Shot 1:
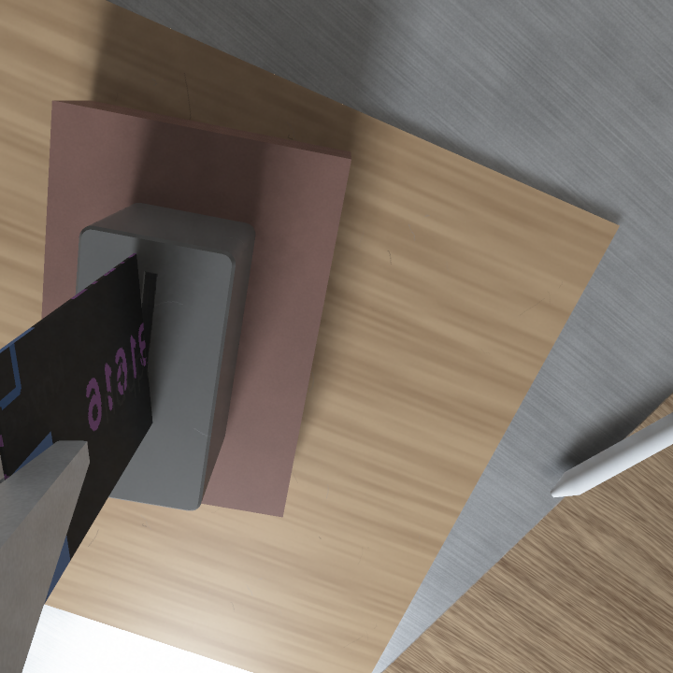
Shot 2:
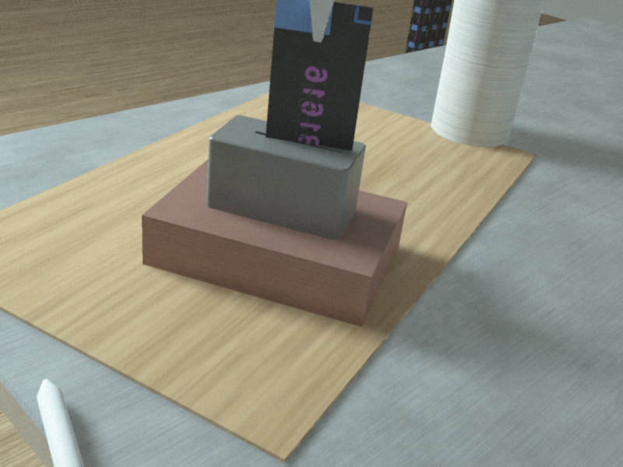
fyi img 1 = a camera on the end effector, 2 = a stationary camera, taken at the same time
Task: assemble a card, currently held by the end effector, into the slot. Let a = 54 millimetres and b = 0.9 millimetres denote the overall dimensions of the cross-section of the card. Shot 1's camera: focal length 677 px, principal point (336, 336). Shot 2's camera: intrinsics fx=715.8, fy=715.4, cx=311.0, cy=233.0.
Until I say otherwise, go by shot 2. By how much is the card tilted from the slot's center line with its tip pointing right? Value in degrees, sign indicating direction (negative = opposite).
0
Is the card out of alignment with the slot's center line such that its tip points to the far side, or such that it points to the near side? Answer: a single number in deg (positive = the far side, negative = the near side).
0
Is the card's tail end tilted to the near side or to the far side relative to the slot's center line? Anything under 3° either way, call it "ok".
ok
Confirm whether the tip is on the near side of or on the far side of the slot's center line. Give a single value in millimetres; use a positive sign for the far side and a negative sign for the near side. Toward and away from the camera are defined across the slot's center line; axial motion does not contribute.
-1.9
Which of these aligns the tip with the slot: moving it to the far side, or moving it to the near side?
far side
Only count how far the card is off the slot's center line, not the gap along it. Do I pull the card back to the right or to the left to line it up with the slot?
left
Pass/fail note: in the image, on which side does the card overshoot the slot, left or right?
Right
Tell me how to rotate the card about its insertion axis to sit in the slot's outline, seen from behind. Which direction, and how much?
Clockwise, 11 degrees
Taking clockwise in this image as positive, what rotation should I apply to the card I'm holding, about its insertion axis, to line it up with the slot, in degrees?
+11°
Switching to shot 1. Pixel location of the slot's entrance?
(141, 362)
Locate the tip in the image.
(143, 341)
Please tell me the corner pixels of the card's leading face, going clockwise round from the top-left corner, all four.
(134, 258), (137, 258), (152, 418), (149, 418)
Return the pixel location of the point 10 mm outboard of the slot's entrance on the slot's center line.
(131, 374)
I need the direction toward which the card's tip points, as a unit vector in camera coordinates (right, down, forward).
[0.01, -0.33, 0.94]
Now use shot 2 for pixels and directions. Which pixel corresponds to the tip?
(308, 143)
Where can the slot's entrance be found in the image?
(298, 141)
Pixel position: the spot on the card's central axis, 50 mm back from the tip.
(317, 64)
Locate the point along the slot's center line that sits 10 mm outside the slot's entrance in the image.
(300, 126)
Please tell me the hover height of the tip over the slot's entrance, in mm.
0.1 mm
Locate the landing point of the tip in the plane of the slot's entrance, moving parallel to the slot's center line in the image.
(308, 144)
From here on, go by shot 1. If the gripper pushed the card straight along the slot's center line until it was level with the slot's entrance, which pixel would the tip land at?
(143, 341)
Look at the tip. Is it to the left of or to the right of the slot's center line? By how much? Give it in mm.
right, 1.3 mm
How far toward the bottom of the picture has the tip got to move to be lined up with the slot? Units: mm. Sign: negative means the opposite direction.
6.7
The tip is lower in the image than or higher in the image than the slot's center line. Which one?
higher
